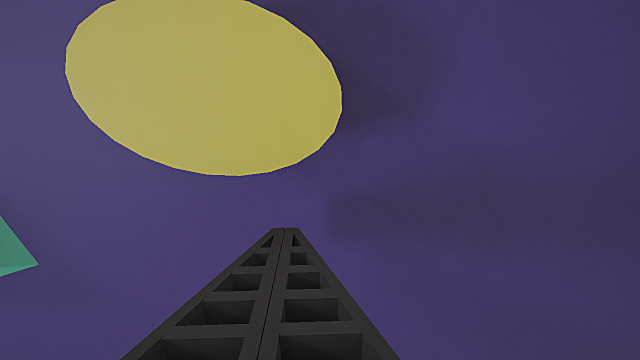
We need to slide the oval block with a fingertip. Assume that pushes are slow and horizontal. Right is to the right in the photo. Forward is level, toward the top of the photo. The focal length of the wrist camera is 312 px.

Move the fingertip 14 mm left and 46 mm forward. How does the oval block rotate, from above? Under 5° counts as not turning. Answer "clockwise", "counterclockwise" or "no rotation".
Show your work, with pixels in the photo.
The push goes from [286, 249] to [235, 119].
In the photo, it goes mostly up.
The center of mass is at [227, 85].
The push's line passes through the center of mass.
Pushing up, through the center of mass, slides it with almost no turn.
Answer: no rotation

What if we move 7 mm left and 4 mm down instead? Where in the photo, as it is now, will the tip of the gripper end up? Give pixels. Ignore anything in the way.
[267, 242]

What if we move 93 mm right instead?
[544, 245]

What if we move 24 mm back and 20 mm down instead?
[291, 269]
